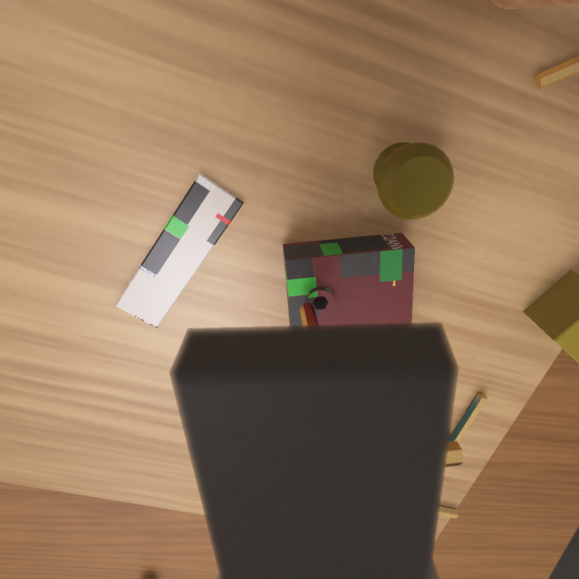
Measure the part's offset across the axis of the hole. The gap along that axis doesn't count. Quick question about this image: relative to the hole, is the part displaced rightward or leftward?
It's displaced leftward.
